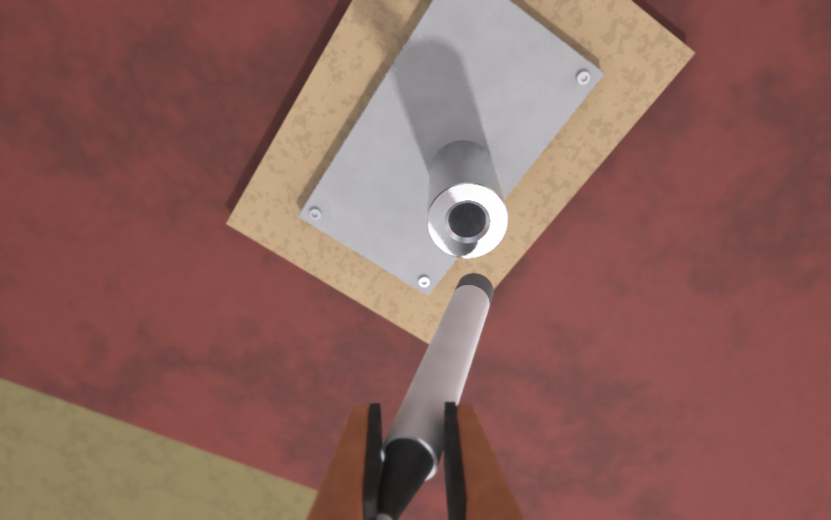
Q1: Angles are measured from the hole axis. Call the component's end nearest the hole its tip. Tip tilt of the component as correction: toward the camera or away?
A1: As correction, the tip should be tilted 3.8° toward the camera.
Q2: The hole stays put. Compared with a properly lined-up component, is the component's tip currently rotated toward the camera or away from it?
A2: The tip is rotated 3.8° away from the camera.
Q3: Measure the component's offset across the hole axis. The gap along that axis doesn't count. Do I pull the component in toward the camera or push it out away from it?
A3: Pull it in toward the camera, 15.9 mm.
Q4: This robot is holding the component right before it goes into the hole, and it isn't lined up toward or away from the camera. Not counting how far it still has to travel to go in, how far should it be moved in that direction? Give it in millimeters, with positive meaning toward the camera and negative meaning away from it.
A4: +15.9 mm
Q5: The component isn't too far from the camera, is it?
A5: Yes, it is.
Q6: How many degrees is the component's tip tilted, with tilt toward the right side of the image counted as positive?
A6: 12.6°
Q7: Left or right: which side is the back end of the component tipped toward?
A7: Left
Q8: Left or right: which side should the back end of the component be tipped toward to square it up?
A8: Right
